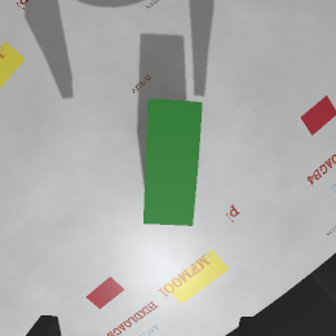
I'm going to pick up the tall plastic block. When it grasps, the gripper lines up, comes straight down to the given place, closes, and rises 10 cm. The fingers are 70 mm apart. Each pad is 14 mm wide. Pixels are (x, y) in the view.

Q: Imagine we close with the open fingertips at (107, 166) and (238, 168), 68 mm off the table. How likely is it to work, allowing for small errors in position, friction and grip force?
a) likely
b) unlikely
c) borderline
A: c
